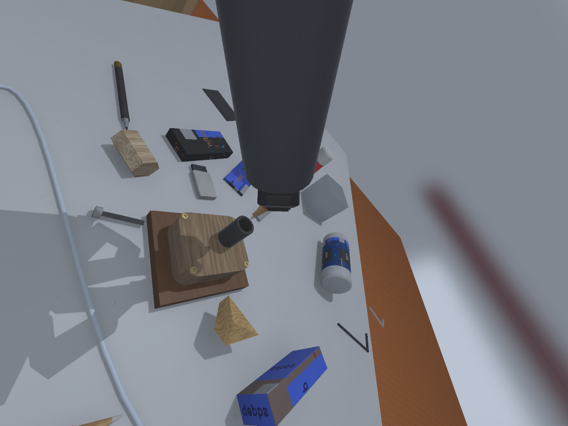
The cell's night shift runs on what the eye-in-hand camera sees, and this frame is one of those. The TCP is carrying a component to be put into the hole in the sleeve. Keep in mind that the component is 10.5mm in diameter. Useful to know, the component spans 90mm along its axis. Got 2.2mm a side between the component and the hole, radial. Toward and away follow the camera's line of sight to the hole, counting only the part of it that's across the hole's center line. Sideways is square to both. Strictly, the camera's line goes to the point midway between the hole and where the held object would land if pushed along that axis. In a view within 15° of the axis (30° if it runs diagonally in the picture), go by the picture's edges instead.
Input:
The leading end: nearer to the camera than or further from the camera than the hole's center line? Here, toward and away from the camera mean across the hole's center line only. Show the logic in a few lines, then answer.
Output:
Leading end at (250,219), hole at (245,224)
Gap along the axis ≈ 11.9 mm
Pushed straight in, it lands at (242,225)
Its miss has a component of 2.5 px nearer to the camera
Scale that way ≈ 0.74 px/mm
Offset = 2.5 / 0.74 = 3.4 mm
=> nearer
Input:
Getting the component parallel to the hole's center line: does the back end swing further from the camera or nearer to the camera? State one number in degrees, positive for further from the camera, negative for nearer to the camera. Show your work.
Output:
If it were straight, the component would be seen about 50° from end-on
It's seen about 48° from end-on
Its back end leans 50 - 48 = 2° nearer to the camera, so its leading end points further from the camera
=> 2
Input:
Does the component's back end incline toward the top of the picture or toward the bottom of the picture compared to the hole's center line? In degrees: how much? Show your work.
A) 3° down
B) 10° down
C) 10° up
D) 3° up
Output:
Leading end at (250,219)
50 mm back along its center line: (288,186)
If it were straight, that would be at (291,188)
The difference has a component of 3.6 px toward the top of the picture
At about 1.33 px/mm, that's 3.6 / 1.33 = 2.7 mm
Its back end leans asin(2.7 / 50) = 3° that way, so its leading end points toward the bottom of the picture
=> D
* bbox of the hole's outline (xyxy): [239, 217, 252, 231]
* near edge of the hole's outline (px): (241,228)
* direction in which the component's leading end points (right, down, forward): [-0.65, 0.50, 0.57]
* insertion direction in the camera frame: [-0.71, 0.47, 0.53]
